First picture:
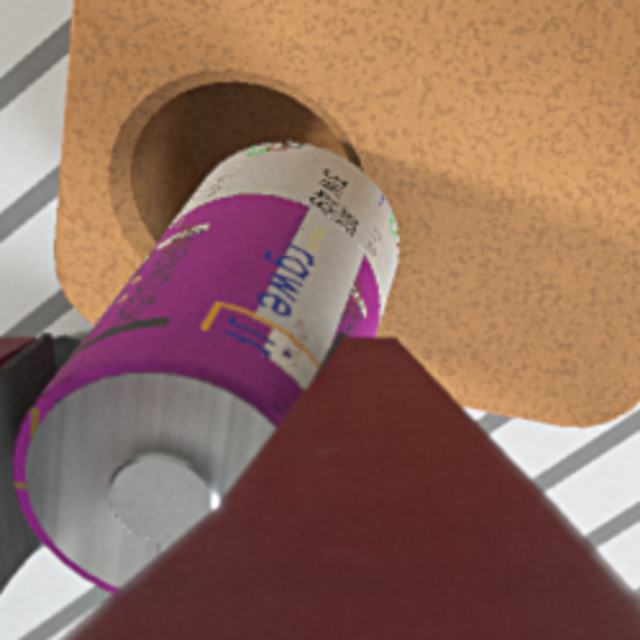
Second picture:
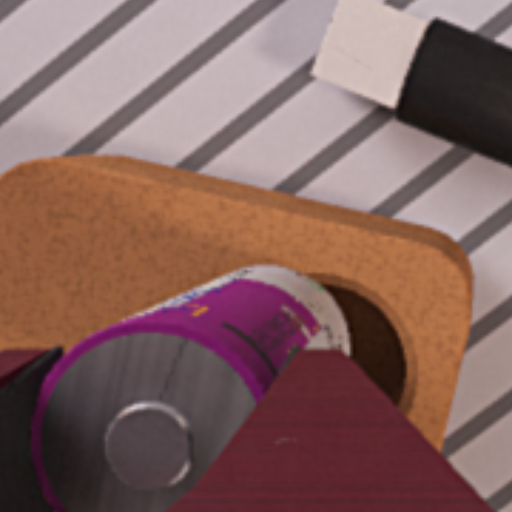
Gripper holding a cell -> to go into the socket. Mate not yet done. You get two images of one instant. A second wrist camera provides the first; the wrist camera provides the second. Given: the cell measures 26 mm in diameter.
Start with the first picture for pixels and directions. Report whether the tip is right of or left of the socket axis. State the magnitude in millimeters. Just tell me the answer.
7.3 mm right

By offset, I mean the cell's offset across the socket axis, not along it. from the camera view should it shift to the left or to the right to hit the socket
to the left

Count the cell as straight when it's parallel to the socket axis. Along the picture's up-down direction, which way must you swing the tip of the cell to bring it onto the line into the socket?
Downward

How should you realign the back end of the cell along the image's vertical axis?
Tilt it up

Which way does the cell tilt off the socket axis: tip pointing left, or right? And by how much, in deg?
0 deg

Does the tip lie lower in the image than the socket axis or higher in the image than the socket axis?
lower

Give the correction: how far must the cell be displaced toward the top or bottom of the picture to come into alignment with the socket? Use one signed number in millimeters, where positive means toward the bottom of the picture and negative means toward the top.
-4.9 mm
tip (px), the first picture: (295, 238)
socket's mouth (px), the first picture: (238, 194)
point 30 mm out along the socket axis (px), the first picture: (157, 303)
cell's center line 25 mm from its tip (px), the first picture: (243, 341)
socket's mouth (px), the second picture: (317, 372)
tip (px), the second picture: (267, 346)
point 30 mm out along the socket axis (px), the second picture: (276, 432)
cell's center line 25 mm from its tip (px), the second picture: (222, 385)
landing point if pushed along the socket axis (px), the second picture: (271, 342)
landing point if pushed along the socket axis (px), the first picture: (300, 230)
